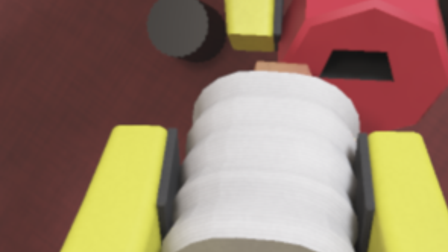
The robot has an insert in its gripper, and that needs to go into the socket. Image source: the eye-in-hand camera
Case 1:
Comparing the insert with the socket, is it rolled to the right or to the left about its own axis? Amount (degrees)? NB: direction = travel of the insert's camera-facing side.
0°
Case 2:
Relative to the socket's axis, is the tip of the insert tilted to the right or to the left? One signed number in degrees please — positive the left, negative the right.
-2
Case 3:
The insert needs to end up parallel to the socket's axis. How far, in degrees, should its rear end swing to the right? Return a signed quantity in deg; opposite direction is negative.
+2
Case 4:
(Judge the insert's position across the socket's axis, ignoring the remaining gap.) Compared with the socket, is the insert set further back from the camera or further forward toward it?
Further forward
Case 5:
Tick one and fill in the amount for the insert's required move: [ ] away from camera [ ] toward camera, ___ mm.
Away from camera, 1 mm
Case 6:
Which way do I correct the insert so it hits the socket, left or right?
right
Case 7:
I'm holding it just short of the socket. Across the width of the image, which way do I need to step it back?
To the right.
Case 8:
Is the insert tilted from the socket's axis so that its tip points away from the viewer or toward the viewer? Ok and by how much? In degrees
Toward, 1°
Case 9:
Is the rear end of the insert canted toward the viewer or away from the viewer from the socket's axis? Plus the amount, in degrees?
Away, 1°
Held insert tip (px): (282, 75)
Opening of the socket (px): (358, 65)
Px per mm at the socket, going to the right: 5.0
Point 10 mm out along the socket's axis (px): (359, 97)
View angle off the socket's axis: 38°
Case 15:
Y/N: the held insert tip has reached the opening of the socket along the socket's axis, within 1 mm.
No
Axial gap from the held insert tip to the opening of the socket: 5 mm
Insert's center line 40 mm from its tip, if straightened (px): (272, 228)
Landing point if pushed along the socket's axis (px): (282, 61)
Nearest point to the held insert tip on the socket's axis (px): (358, 79)
